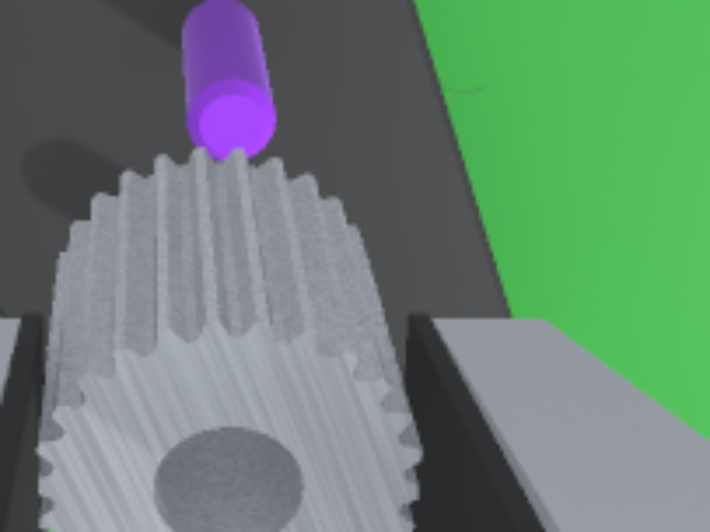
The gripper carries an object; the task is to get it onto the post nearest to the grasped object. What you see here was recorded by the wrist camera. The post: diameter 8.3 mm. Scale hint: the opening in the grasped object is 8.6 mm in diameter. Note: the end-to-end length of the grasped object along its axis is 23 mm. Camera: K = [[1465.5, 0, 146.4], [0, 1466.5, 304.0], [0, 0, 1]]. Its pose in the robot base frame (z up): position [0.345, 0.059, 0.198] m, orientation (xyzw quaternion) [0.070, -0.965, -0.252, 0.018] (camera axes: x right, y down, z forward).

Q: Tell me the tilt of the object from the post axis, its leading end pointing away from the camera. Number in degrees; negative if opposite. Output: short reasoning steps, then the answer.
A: If it were straight, the object would be seen about 29° from end-on
It's seen about 29° from end-on
Its tail end leans 29 - 29 = 0°
So: 0
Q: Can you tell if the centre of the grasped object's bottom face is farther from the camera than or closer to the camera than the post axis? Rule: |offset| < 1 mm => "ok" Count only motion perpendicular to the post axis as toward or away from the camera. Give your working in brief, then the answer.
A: Leading end at (212, 292), post at (232, 125)
Gap along the axis ≈ 36.2 mm
Pushed straight on, it lands at (197, 103)
Its miss has a component of 25.2 px closer to the camera
Scale that way ≈ 10.03 px/mm
Offset = 25.2 / 10.03 = 2.5 mm
So: Closer
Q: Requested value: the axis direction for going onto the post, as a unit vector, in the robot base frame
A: [0.00, 0.00, -1.00]
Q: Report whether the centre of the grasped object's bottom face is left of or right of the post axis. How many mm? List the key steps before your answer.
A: Leading end at (212, 292), post at (232, 125)
Gap along the axis ≈ 36.2 mm
Pushed straight on, it lands at (197, 103)
Its miss has a component of 32.5 px left
Scale that way ≈ 10.75 px/mm
Offset = 32.5 / 10.75 = 3.0 mm
So: 3.0 mm left
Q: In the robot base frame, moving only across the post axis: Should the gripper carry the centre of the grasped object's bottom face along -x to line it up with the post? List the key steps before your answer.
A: Move right ≈ 3.0 mm, along [-0.96, -0.26, 0.00]
Move farther from the camera ≈ 2.5 mm, along [-0.26, 0.96, 0.00]
x: 3.0 × -0.96 + 2.5 × -0.26 = -3.5 mm
So: Yes
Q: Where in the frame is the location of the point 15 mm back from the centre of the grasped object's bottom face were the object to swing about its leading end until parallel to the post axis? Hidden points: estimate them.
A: (221, 408)
